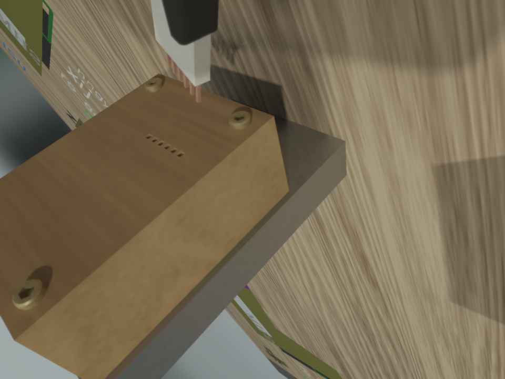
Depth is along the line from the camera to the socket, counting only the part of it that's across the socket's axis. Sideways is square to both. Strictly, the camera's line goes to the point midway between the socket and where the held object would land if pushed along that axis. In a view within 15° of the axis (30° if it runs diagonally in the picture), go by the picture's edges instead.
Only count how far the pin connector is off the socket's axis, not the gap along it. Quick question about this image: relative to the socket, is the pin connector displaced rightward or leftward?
It's displaced rightward.

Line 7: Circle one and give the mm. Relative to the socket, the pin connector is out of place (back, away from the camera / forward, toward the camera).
Back, away from the camera, 4.2 mm

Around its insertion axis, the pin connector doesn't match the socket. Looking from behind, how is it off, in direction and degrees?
Clockwise by 12°

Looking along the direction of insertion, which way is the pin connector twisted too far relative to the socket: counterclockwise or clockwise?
clockwise

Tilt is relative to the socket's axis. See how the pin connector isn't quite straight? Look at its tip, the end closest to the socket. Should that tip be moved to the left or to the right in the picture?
Right

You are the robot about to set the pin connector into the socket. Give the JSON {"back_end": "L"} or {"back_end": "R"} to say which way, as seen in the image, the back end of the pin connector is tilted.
{"back_end": "R"}

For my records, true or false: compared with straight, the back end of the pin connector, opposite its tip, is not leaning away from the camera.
True

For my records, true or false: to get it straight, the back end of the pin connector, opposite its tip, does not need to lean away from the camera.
False
